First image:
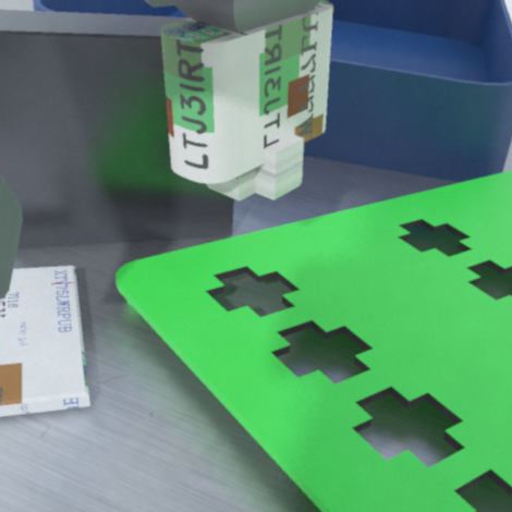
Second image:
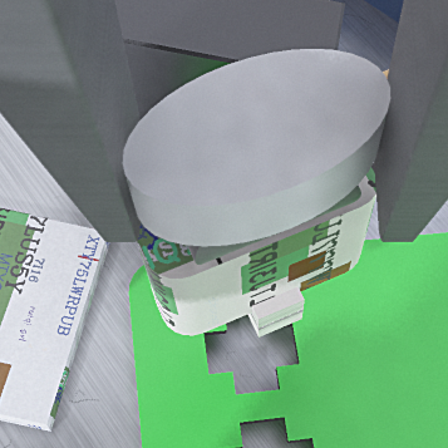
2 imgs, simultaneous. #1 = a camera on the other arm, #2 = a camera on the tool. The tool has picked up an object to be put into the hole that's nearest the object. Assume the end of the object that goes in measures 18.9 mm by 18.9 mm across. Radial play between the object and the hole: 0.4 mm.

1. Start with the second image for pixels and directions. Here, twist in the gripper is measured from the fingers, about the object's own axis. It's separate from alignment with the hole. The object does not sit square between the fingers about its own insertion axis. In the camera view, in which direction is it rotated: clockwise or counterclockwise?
Counterclockwise

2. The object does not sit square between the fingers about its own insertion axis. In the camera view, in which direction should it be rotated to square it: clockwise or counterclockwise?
Clockwise

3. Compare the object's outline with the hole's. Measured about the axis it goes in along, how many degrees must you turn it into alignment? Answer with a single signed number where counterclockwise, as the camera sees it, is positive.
-16 degrees

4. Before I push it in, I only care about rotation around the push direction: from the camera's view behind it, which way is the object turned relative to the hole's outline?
Counterclockwise

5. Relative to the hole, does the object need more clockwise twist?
Yes.

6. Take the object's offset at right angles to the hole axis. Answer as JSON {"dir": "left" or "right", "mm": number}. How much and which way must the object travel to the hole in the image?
{"dir": "right", "mm": 1.1}

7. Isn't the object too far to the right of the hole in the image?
No

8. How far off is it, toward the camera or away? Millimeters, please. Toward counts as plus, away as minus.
-3.0 mm

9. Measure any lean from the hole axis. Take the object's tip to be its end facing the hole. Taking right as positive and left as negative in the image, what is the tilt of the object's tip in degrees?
5°

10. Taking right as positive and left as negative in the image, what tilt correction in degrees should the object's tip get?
-5°

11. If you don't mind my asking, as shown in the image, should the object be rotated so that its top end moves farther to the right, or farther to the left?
Its top end should move 5° farther to the right.

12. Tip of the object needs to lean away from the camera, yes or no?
No
